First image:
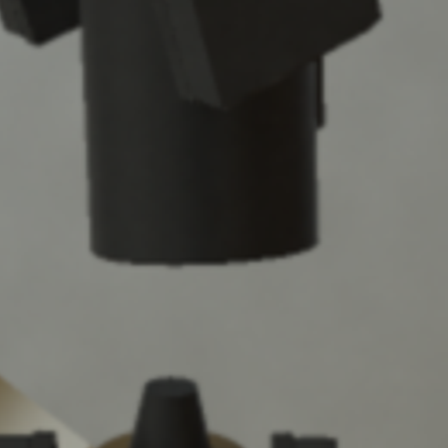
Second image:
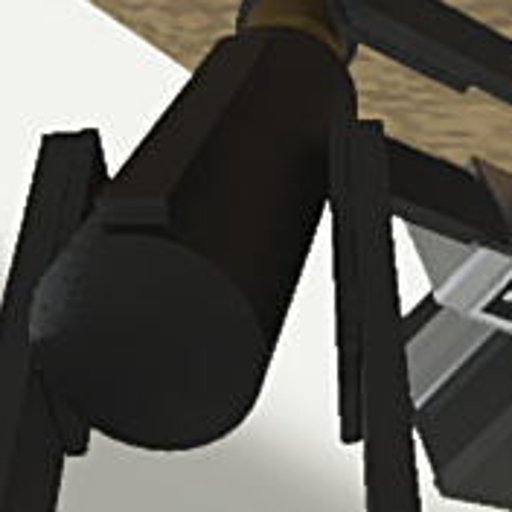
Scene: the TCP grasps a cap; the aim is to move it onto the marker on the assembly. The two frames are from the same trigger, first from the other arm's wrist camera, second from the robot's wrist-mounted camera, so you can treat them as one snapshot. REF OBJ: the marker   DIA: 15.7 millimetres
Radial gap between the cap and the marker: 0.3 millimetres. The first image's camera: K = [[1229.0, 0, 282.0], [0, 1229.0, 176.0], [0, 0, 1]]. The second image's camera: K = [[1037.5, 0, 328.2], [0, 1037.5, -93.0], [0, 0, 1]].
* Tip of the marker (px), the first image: (171, 386)
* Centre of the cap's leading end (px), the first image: (205, 248)
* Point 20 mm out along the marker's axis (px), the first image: (173, 162)
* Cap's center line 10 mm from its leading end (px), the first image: (201, 133)
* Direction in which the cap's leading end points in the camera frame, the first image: [0.03, 1.00, 0.09]
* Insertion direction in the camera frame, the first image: [-0.03, 0.98, 0.20]
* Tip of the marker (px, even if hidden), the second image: (287, 82)
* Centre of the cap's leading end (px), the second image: (279, 98)
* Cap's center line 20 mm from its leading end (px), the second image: (236, 177)
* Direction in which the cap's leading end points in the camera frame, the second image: [0.18, -0.24, 0.95]
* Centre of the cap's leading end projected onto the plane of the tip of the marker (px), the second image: (287, 59)
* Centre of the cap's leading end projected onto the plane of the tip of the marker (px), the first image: (203, 379)
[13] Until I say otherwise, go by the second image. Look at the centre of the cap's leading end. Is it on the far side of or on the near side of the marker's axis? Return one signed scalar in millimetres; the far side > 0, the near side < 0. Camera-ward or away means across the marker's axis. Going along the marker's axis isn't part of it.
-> -3.3
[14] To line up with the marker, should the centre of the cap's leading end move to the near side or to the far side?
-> Far side
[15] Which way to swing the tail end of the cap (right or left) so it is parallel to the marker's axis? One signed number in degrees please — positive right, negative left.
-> +8
